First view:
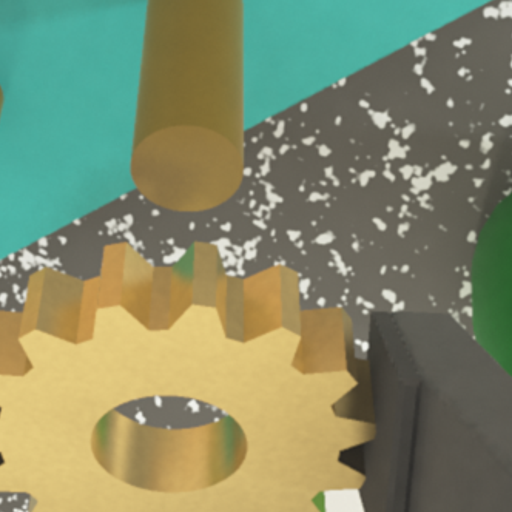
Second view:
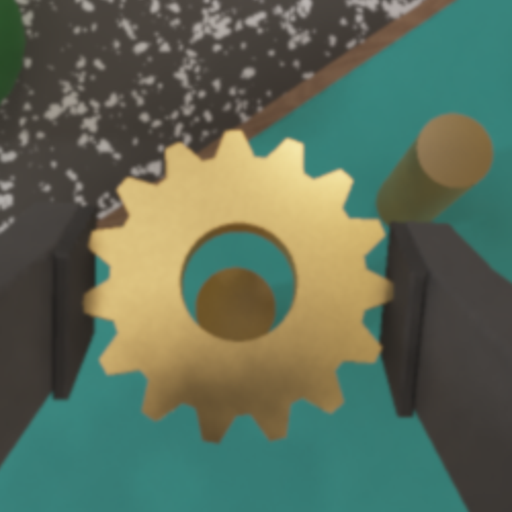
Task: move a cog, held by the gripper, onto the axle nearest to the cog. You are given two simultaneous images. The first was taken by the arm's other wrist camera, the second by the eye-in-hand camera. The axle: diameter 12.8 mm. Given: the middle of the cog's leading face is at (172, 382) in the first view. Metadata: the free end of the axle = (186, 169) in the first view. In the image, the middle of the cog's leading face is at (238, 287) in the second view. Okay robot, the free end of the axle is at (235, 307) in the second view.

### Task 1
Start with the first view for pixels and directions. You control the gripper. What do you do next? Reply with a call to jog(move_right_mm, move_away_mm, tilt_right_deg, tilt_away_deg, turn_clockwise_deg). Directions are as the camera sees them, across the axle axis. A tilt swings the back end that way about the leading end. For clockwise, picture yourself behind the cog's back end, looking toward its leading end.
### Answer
jog(0.3, -0.2, 0, 0, 0)
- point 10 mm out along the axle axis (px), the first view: (183, 230)
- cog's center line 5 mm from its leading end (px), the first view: (170, 424)
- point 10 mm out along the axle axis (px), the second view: (235, 302)
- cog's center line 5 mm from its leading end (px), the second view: (238, 283)
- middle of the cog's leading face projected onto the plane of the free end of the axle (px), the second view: (237, 306)
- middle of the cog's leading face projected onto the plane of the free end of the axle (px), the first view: (183, 170)
